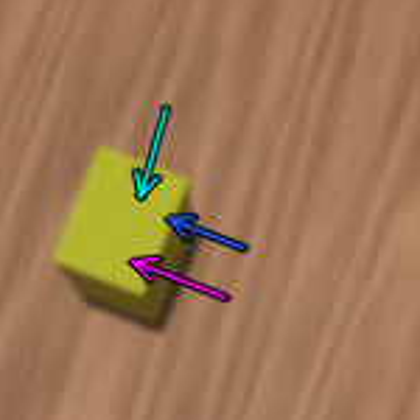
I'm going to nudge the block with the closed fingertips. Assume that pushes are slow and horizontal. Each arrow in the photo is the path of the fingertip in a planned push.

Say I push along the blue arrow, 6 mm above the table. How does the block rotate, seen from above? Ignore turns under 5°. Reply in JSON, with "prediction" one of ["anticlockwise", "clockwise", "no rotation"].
{"prediction": "anticlockwise"}
